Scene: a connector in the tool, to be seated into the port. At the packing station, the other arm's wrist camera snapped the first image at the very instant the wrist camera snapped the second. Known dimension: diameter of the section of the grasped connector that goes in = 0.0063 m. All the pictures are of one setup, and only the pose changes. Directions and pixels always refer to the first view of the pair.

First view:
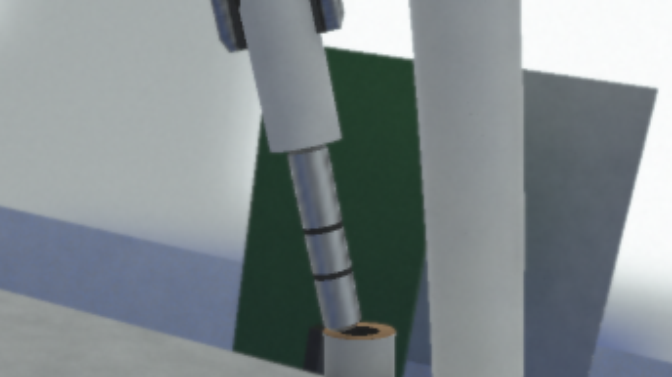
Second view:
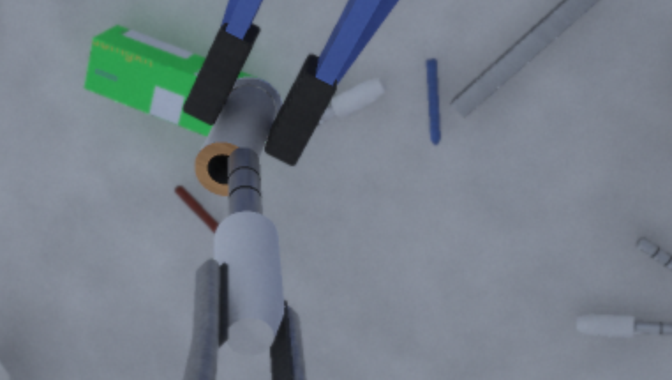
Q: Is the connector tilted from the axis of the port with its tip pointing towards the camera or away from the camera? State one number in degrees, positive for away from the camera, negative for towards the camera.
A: 3
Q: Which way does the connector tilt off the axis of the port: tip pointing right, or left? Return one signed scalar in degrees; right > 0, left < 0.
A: 11
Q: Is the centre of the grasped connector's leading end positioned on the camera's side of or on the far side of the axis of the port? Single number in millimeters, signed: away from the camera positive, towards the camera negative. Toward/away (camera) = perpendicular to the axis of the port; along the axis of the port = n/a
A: -5.3
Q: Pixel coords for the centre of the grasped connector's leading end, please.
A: (343, 326)
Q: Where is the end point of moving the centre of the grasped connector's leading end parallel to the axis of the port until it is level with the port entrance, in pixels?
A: (343, 338)
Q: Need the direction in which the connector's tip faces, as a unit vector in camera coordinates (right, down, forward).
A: [0.19, 0.93, 0.31]

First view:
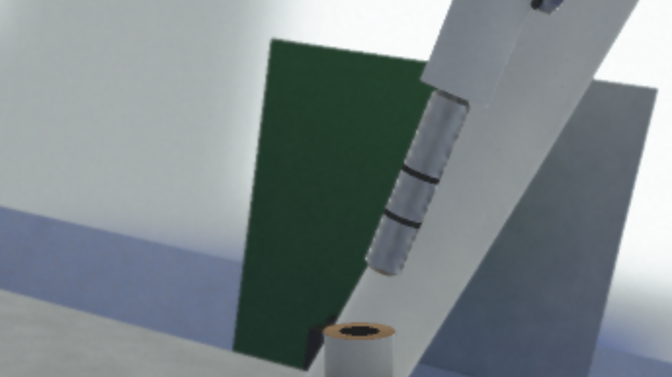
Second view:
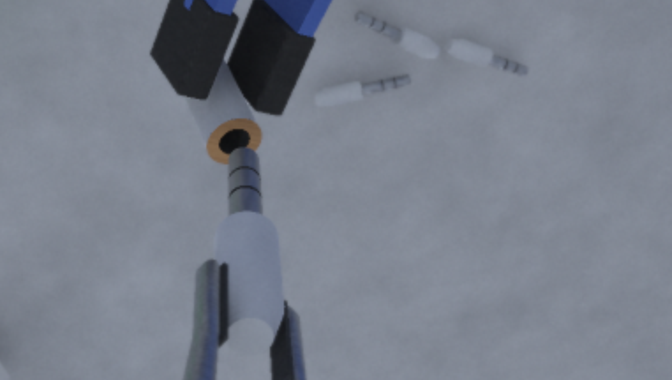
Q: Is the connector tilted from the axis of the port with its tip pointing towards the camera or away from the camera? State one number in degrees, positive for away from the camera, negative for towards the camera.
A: 5
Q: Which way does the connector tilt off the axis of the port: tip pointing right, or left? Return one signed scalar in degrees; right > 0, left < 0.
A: -21
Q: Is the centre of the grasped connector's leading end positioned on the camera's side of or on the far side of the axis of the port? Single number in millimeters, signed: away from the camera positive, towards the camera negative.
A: -3.7
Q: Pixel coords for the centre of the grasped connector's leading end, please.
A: (381, 270)
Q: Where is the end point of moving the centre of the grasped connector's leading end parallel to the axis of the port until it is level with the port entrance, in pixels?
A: (380, 336)
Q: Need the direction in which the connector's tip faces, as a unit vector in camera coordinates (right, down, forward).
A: [-0.36, 0.87, 0.33]

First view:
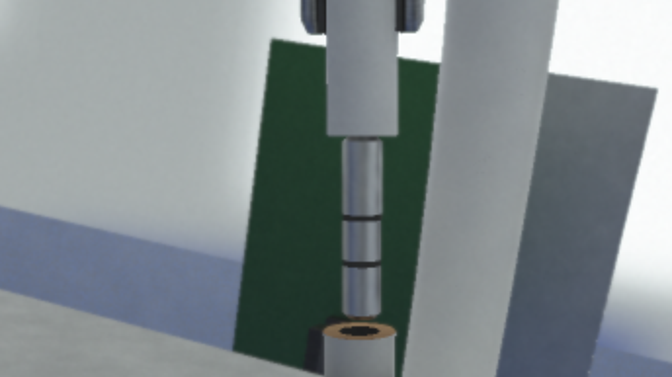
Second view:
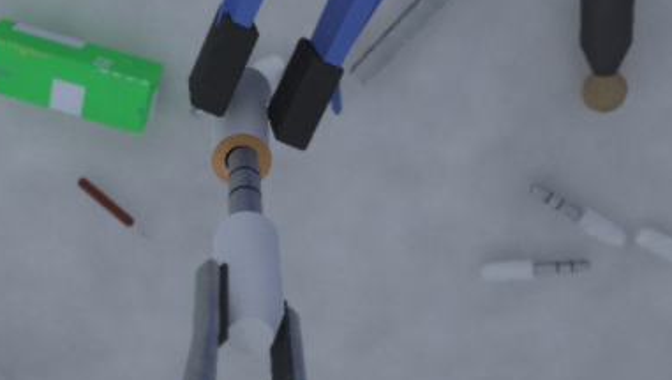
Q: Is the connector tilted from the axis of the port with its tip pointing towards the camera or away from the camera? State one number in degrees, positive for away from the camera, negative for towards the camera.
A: 0
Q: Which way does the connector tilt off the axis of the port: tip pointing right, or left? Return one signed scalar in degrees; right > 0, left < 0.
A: 0
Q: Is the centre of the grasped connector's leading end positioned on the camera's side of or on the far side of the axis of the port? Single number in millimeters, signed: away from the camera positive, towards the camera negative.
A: -1.8
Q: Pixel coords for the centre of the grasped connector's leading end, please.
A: (362, 317)
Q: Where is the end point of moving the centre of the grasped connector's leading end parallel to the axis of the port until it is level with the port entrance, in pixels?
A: (362, 333)
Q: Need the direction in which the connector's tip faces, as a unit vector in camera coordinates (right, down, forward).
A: [0.00, 0.96, 0.26]

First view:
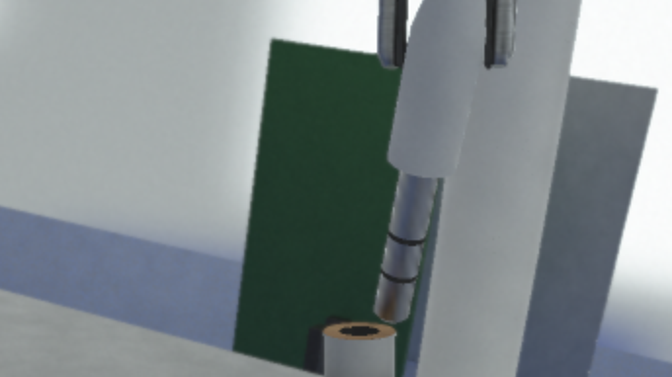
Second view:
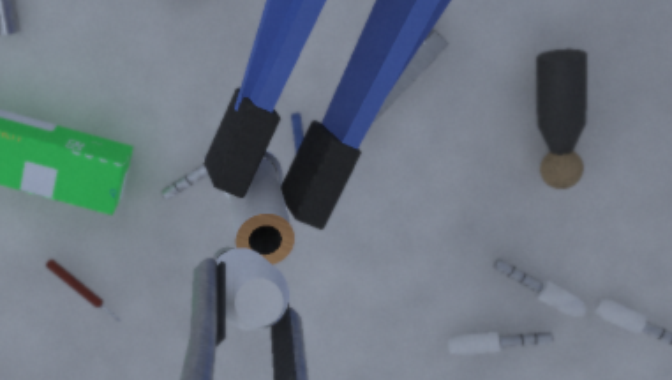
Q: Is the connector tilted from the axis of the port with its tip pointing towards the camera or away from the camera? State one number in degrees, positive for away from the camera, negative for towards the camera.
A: 21
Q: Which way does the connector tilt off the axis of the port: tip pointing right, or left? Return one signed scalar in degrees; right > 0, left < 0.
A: -9
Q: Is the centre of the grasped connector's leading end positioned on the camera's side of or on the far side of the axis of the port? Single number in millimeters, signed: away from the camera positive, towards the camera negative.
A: 7.4
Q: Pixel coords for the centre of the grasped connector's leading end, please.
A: (390, 315)
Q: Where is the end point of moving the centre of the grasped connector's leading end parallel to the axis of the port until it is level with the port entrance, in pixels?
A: (390, 321)
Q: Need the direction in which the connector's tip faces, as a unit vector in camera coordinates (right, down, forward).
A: [-0.15, 0.79, 0.59]

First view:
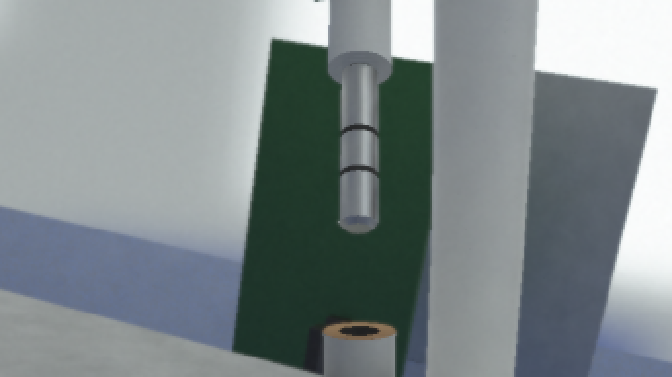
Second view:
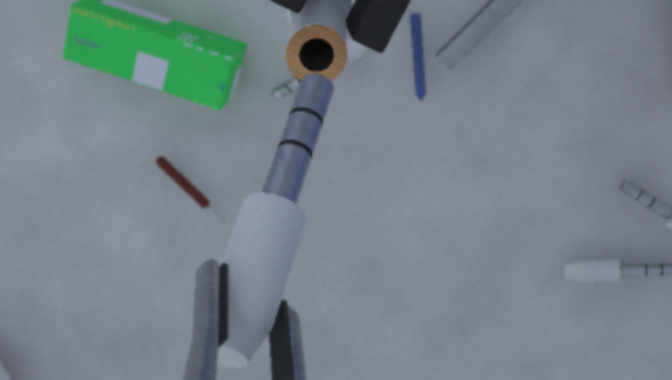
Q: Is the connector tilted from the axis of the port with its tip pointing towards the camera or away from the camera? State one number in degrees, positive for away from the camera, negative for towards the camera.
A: -31
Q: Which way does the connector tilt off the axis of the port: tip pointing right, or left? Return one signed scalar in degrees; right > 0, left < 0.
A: 0
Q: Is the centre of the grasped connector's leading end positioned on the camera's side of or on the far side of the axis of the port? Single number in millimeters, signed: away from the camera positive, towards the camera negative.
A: -1.2
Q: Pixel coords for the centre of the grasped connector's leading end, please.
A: (358, 228)
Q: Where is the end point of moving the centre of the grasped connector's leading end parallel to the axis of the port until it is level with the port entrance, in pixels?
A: (358, 332)
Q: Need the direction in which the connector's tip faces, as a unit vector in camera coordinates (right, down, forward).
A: [-0.01, 0.96, -0.26]
